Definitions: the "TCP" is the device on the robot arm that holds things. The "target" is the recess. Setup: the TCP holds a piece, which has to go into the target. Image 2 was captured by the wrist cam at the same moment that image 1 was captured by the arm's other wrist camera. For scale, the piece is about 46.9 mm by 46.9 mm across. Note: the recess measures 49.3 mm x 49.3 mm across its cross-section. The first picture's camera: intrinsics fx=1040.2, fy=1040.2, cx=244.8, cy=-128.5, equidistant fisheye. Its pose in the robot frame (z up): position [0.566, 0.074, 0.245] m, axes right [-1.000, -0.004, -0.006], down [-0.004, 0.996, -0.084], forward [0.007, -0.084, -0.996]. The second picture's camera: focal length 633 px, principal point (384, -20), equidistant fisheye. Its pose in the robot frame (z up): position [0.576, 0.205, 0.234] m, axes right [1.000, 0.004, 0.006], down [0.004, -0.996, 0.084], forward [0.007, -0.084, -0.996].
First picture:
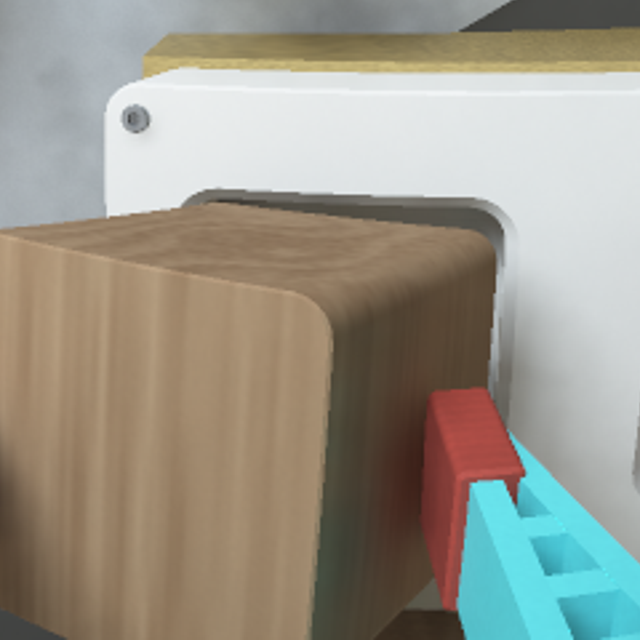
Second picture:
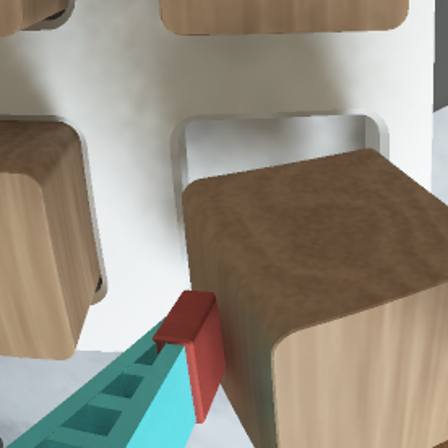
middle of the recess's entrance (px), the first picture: (339, 357)
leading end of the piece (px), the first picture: (328, 376)
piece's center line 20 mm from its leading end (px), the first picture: (255, 411)
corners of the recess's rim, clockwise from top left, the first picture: (184, 198), (507, 210), (488, 500), (186, 477)
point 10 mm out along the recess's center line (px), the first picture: (329, 382)
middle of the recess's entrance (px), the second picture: (283, 213)
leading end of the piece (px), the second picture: (287, 251)
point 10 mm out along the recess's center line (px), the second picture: (287, 231)
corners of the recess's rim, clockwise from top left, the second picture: (176, 123), (381, 115), (381, 287), (195, 300)
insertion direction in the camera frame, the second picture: [-0.23, -0.08, 0.97]
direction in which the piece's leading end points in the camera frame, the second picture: [-0.52, -0.19, 0.84]
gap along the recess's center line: 14 mm
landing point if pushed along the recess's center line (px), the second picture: (282, 224)
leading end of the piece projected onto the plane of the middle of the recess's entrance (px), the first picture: (342, 340)

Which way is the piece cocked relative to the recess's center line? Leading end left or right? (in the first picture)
right

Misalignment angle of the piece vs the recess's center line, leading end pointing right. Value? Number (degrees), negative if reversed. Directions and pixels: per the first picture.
19.3

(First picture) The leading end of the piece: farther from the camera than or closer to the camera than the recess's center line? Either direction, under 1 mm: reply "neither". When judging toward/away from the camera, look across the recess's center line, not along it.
closer

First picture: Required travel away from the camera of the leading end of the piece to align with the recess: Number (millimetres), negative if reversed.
3

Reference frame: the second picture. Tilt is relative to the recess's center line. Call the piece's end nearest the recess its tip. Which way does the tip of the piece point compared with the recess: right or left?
Left

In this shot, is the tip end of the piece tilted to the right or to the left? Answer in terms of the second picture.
It's tilted to the left.

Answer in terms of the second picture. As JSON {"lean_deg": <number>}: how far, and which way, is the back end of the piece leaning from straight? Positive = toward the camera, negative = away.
{"lean_deg": -9.0}

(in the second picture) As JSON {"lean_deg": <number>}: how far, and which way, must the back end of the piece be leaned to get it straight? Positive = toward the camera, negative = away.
{"lean_deg": 9.0}
